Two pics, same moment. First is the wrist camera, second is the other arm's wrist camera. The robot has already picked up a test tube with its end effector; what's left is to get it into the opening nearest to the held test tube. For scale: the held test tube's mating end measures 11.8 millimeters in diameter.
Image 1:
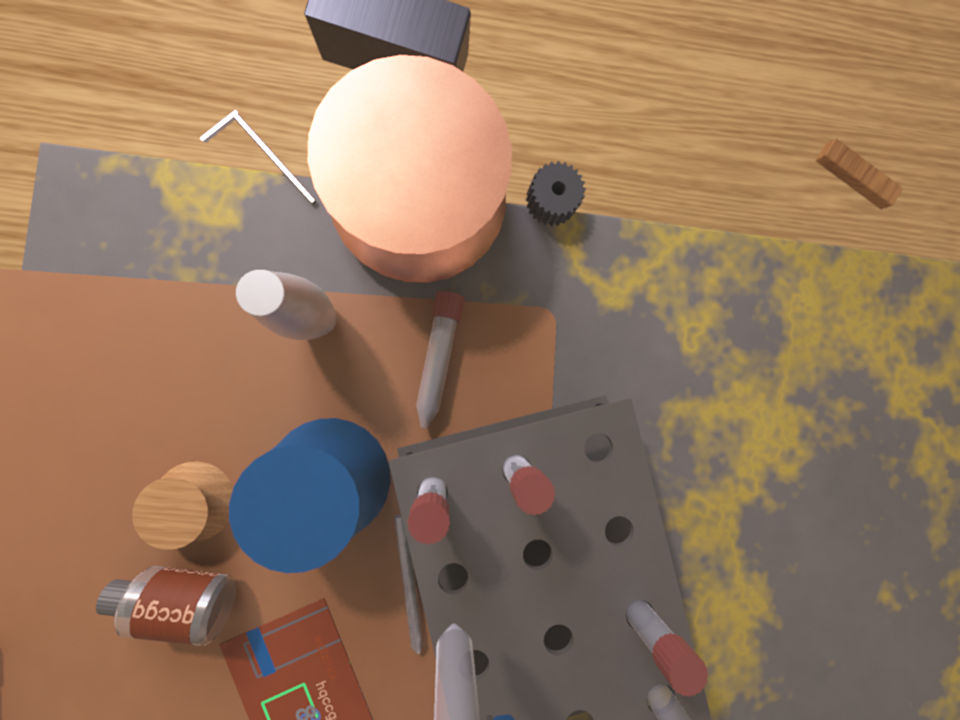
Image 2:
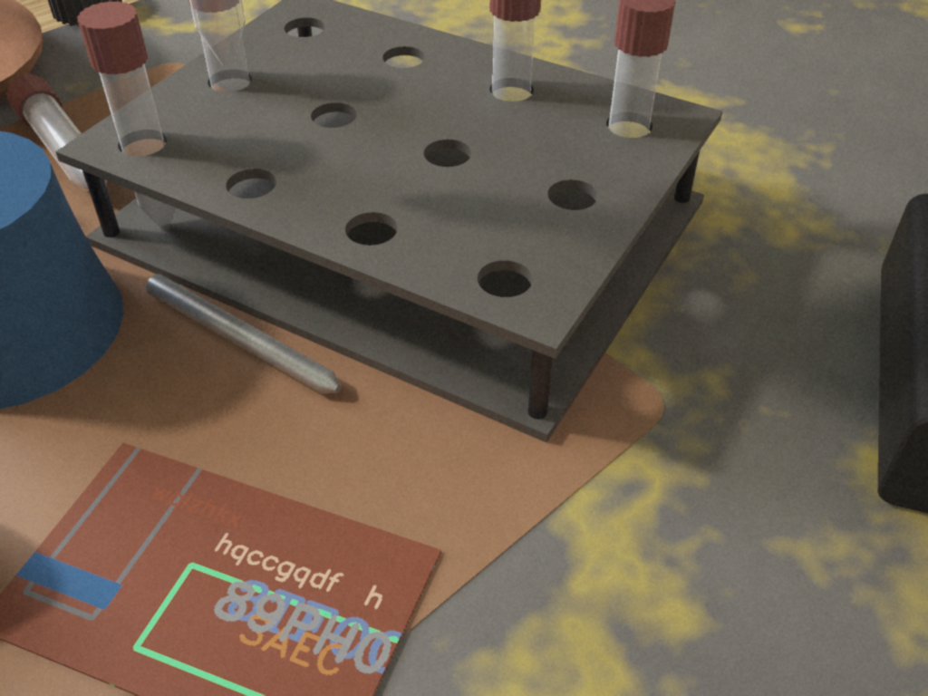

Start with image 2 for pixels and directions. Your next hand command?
It's lined up and straight, so guide it straight in.
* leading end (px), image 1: (453, 627)
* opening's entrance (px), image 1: (453, 578)
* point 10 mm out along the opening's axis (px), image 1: (453, 590)
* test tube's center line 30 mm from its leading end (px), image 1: (455, 691)
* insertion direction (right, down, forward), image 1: [-0.08, 0.04, 1.00]
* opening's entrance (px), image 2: (251, 183)
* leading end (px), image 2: (227, 63)
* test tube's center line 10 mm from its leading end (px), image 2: (220, 25)
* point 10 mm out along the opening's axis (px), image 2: (245, 152)
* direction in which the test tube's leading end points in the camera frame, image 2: [-0.01, 0.70, 0.71]
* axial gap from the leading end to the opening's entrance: 36 mm
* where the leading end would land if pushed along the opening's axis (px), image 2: (250, 183)
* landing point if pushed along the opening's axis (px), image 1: (452, 578)
